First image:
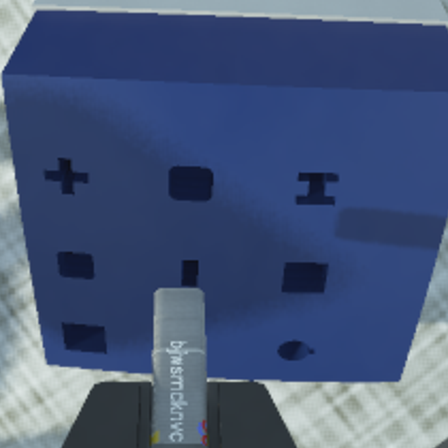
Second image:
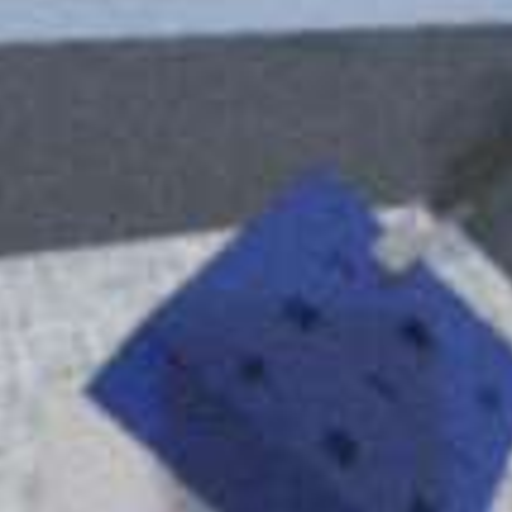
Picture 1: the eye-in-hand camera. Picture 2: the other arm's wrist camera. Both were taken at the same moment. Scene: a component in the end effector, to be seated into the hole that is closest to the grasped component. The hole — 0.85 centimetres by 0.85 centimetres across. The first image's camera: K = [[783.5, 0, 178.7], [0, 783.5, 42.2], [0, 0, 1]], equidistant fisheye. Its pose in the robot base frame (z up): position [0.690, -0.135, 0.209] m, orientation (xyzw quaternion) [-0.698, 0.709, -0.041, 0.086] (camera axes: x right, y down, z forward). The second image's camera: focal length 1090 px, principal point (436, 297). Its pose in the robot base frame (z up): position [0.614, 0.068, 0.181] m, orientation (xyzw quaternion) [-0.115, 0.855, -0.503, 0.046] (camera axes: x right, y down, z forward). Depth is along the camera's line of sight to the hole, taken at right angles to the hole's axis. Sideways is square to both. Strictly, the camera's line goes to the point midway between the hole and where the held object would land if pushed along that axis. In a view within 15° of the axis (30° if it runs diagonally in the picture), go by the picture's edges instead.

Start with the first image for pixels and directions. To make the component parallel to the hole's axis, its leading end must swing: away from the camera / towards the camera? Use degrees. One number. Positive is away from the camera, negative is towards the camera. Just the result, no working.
1
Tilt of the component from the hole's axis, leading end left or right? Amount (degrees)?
left, 5°
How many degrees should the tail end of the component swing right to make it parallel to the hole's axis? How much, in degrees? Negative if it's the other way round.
-5
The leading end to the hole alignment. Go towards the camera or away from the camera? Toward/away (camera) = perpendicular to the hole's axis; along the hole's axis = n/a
towards
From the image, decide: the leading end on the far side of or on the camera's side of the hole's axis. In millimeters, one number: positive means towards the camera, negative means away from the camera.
-4.6
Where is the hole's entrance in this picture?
(190, 184)
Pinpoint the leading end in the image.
(179, 304)
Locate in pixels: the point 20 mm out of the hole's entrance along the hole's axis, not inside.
(182, 256)
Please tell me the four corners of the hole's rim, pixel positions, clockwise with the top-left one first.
(168, 165), (213, 167), (212, 202), (168, 199)
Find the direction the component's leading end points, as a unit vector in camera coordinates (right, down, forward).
[0.00, -0.49, 0.87]
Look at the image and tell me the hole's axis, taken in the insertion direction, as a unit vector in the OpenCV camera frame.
[0.08, -0.47, 0.88]
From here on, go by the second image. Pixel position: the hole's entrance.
(301, 312)
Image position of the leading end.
(390, 255)
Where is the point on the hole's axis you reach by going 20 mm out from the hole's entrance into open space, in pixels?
(354, 259)
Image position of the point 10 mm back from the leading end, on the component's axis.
(421, 225)
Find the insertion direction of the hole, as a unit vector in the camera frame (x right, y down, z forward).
[-0.62, 0.57, 0.54]
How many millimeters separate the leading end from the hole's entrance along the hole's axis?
27.0 mm
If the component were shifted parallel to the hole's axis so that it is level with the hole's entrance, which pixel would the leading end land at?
(317, 327)
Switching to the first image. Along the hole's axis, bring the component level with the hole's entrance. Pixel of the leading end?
(190, 202)
